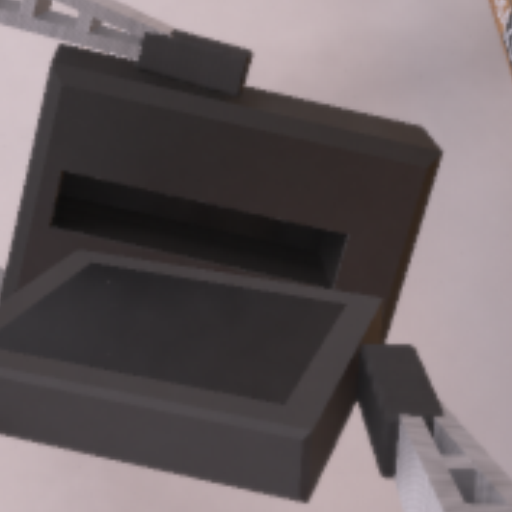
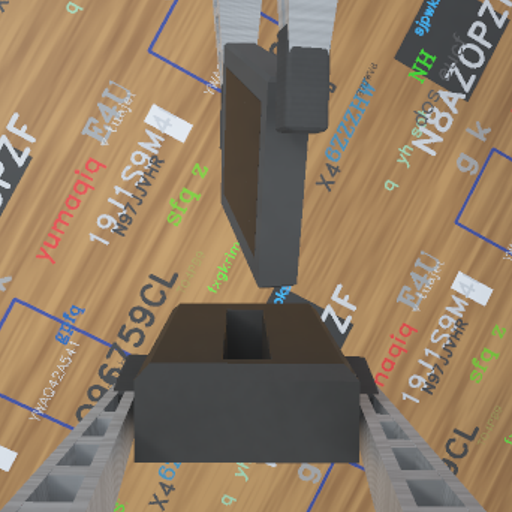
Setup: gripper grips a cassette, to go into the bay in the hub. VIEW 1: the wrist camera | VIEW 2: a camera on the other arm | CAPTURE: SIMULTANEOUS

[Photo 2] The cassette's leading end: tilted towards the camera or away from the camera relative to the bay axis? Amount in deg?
21° away
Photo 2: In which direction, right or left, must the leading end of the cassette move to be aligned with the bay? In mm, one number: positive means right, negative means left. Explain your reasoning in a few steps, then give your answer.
Leading end at x=253, y=241, bay at x=245, y=330
Gap along the axis ≈ 19.7 mm
Pushed straight in, it lands at x=252, y=326
Its miss has a component of 7.0 px right
Scale that way ≈ 4.43 px/mm
Offset = 7.0 / 4.43 = 1.6 mm
Answer: -1.6
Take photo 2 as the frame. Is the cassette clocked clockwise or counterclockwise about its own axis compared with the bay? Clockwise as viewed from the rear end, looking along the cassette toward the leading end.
Counterclockwise
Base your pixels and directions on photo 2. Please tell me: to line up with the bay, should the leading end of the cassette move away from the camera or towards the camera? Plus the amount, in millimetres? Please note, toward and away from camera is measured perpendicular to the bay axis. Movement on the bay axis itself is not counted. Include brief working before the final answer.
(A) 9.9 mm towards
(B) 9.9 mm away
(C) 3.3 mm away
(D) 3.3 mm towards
Photo 2: leading end at x=253, y=241, bay at x=245, y=330
Photo 1: leading end at x=224, y=298, bay at x=199, y=231
Let g be the gap along the axis, d the offset away from photo 2's camera, and s the offset to the right in photo 2
s ≈ 1.6 mm
In photo 2 it looks 19.9 mm out along the axis: 0.97 g + 0.24 d = 19.9
In photo 1 it looks 2.6 mm across the axis (right is positive): 0.94 d - 0.33 s = 2.6
Solving: g = 19.7 mm, d = 3.3 mm
Answer: D
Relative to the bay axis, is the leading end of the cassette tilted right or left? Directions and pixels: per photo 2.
Left
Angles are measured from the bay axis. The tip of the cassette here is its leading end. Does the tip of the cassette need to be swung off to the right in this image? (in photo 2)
Yes.
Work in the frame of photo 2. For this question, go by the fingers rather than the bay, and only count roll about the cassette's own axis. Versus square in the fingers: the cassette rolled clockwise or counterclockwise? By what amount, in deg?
1° clockwise
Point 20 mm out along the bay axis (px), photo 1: x=203, y=283
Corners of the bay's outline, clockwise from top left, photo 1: x=63, y=171, x=347, y=235, x=331, y=289, x=50, y=226
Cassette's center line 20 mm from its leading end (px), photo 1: x=173, y=352
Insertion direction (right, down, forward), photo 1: [0.00, -0.23, 0.97]
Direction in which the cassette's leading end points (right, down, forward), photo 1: [0.35, -0.16, 0.92]
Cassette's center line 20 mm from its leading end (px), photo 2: x=257, y=157
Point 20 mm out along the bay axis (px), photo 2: x=246, y=240
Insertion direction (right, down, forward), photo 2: [-0.01, 1.00, 0.05]
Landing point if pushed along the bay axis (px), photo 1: x=217, y=245
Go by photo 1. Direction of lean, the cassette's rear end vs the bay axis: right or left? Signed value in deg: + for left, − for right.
20
